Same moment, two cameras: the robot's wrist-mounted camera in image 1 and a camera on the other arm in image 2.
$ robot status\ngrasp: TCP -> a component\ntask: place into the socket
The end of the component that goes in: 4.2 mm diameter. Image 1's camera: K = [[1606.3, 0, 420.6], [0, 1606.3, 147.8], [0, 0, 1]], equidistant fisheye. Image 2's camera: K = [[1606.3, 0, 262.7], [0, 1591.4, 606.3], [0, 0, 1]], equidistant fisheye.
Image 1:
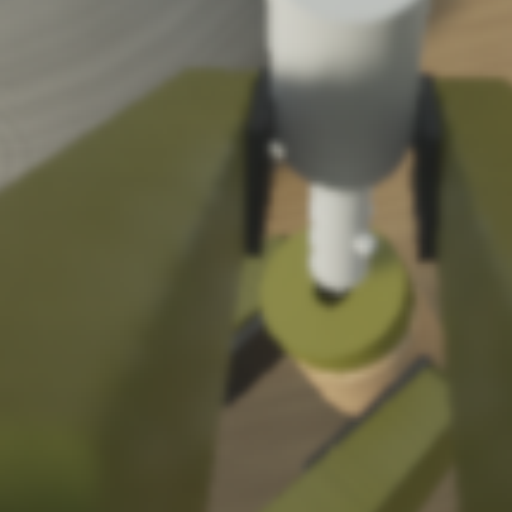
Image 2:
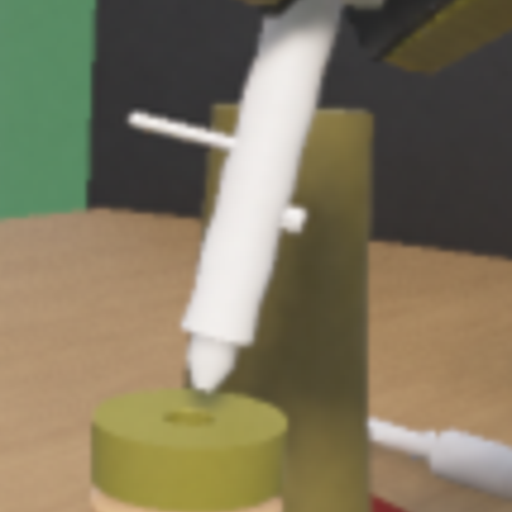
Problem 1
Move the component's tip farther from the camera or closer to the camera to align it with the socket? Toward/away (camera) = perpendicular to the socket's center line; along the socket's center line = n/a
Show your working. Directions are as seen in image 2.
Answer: Image 2: tip at x=203, y=388, socket at x=190, y=417
Image 1: tip at x=339, y=278, socket at x=331, y=287
Let g be the gap along the axis, d the offset away from image 2's camera, and s the offset to the right in image 2
s ≈ 1.0 mm
In image 2 it looks 2.6 mm out along the axis: 0.95 g + 0.3 d = 2.6
In image 1 it looks 1.4 mm across the axis (right is positive): 0.98 d + 0.19 s = 1.4
Solving: g = 2.3 mm, d = 1.2 mm
=> closer
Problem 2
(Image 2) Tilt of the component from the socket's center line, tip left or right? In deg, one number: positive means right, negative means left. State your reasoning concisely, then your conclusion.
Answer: Tip at x=203, y=388
30 mm back along its center line: x=289, y=66
If it were straight, that would be at x=220, y=54
The difference has a component of 70.6 px right
At about 11.63 px/mm, that's 70.6 / 11.63 = 6.1 mm
Its back end leans asin(6.1 / 30) = 12° that way, so its tip points left
=> -12
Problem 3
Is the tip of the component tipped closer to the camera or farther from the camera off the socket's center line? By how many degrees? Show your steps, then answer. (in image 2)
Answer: If it were straight, the component would be seen about 73° from end-on
It's seen about 84° from end-on
Its back end leans 84 - 73 = 11° farther from the camera, so its tip points closer to the camera
=> closer, 11°
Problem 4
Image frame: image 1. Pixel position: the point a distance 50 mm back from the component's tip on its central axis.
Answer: x=346, y=66
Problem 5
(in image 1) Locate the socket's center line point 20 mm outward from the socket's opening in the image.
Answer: x=282, y=217
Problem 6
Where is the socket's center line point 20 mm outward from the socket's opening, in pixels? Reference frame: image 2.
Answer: x=201, y=197
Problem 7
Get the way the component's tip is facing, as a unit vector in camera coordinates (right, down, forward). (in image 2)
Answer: [-0.26, 0.94, 0.22]
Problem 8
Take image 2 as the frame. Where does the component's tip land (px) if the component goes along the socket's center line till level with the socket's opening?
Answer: x=201, y=413
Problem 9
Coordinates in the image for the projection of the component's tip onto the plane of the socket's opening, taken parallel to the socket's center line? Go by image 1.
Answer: x=344, y=285
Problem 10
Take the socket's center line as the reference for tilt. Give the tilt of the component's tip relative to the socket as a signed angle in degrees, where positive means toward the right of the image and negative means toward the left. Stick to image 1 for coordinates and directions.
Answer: -16°
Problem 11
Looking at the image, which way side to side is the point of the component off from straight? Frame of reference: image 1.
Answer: Left
